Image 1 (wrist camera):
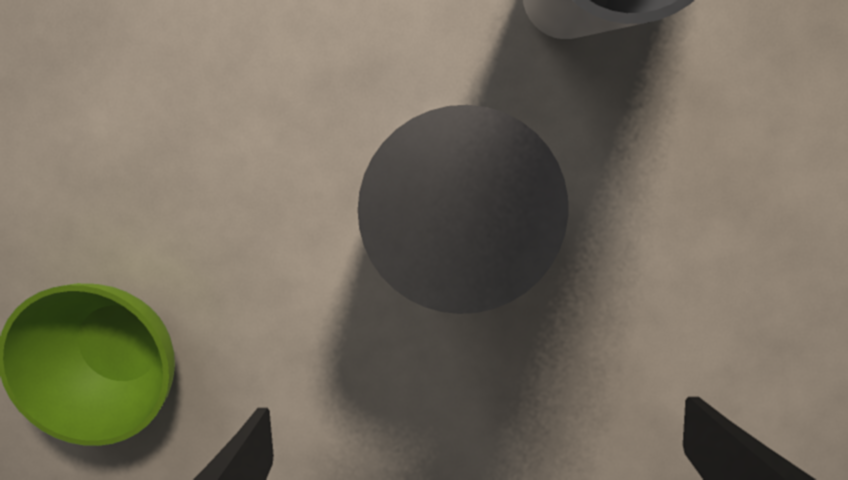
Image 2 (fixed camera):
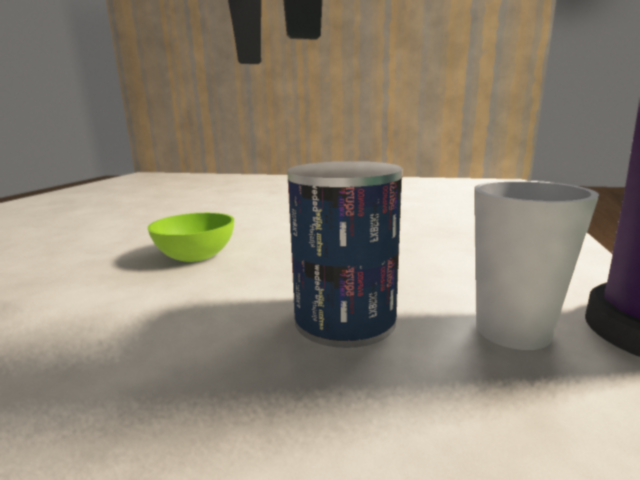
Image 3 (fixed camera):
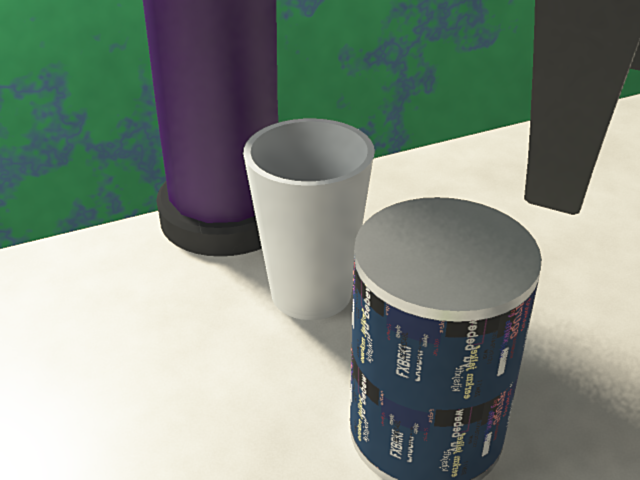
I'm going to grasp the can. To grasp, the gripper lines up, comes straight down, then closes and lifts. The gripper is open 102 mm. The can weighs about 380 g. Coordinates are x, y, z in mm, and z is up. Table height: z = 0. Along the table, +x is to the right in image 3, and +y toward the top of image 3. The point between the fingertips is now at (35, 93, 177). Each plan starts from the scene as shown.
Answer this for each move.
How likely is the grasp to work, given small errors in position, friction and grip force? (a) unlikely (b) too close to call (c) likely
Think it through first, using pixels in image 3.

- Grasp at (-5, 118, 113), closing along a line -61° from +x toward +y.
Open fingertips: (374, 178) and (529, 312)
Their height above the table: 113 mm
Way in: clear.
Between the pads: nothing. They close 3 mm short of it.
Answer: a

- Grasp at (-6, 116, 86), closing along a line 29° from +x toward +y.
Open fingertips: (327, 334) and (528, 256)
Their height above the table: 86 mm
Way in: clear.
The fingers overlap it by 24 mm from their tips.
Width at the pads: 73 mm
Once gripped, the pads press on it head-on.
Weight: about 380 g
Center of mass: (435, 347), 3 mm horizontally from the middle of where it's gripped
The pads can hold that.
Answer: c

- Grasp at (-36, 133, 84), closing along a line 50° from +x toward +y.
Open fingertips: (284, 332) and (426, 217)
Their height above the table: 84 mm
Way in: clear.
The fingers overlap it by 26 mm from their tips.
They meet a corner or a slope.
That's too steep for friction to hold.
Answer: a

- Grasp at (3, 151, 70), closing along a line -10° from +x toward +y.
Open fingertips: (335, 258) and (554, 281)
Their height above the table: 70 mm
Way in: clear.
The fingers overlap it by 40 mm from their tips.
They meet a corner or a slope.
That's too steep for friction to hold.
Answer: a

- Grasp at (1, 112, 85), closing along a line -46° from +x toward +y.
Open fingertips: (362, 248) and (558, 365)
Their height above the table: 85 mm
Way in: clear.
The fingers overlap it by 25 mm from their tips.
Width at the pads: 73 mm
Once gripped, the pads press on it head-on.
Weight: about 380 g
Center of mass: (435, 347), 1 mm horizontally from the middle of where it's gripped
The pads can hold that.
Answer: c
